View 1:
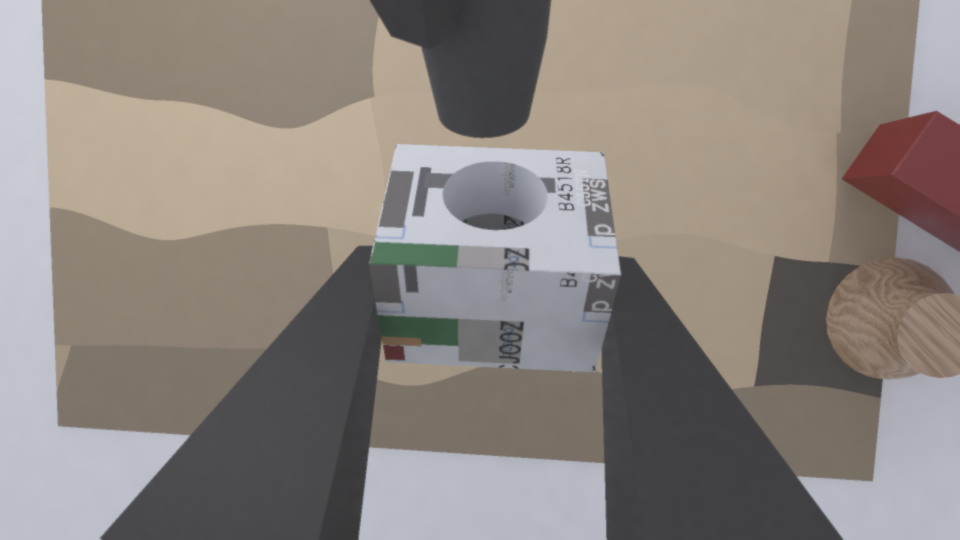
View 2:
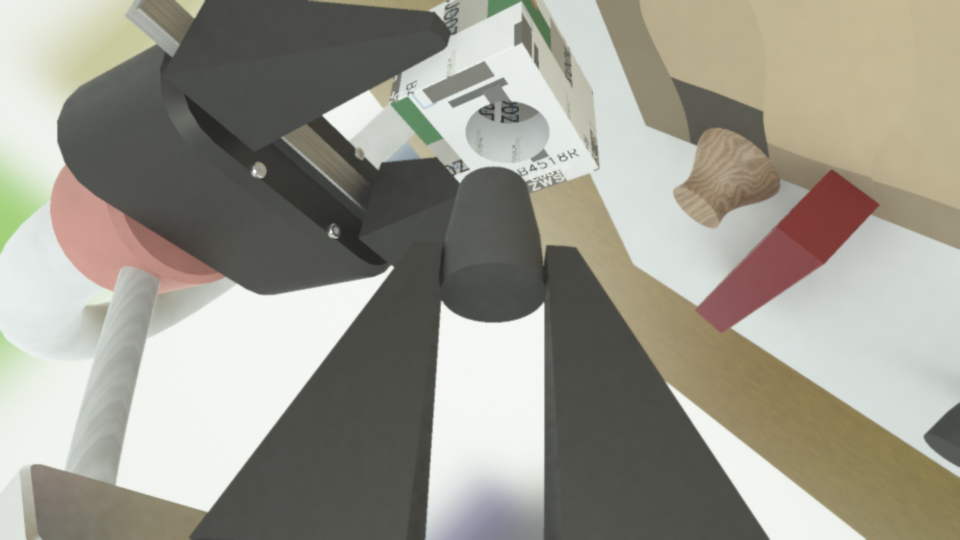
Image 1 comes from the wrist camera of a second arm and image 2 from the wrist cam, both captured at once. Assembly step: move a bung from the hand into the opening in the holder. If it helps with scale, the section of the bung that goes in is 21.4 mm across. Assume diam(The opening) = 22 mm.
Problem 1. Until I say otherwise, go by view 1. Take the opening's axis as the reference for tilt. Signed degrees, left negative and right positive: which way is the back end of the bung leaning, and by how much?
-1.6°
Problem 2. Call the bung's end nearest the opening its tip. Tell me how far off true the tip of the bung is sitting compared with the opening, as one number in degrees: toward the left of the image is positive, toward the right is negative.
-1.6°
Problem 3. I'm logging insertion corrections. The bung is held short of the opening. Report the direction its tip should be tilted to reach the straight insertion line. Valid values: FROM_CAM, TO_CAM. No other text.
FROM_CAM
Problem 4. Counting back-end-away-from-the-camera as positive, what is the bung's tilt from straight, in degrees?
2.8 degrees
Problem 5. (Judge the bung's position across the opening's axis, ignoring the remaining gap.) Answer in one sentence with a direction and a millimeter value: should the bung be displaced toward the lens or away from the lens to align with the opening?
It should be displaced 2.0 mm away from the lens.
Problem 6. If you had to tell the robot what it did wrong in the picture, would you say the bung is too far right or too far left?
I'd say it's too far left.
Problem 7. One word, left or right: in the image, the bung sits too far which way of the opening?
left
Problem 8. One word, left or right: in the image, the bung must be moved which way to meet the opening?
right
